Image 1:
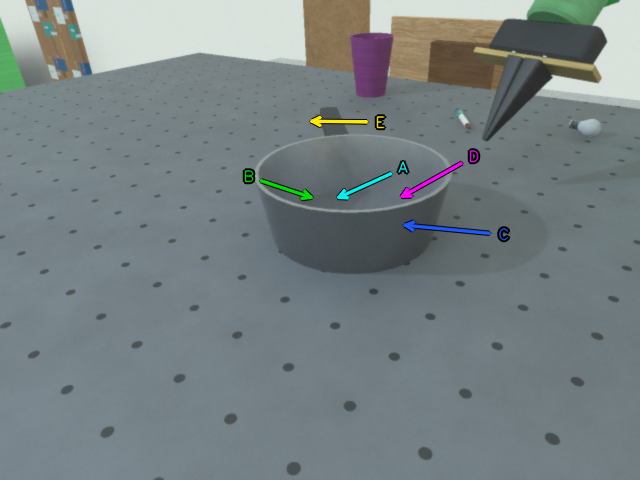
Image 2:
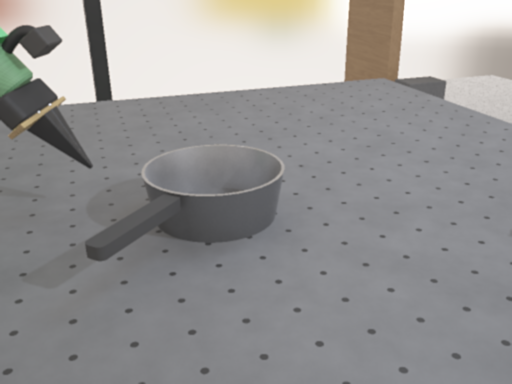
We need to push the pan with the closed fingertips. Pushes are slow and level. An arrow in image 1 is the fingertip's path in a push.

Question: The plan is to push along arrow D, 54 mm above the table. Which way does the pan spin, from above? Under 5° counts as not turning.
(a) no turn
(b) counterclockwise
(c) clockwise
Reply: c
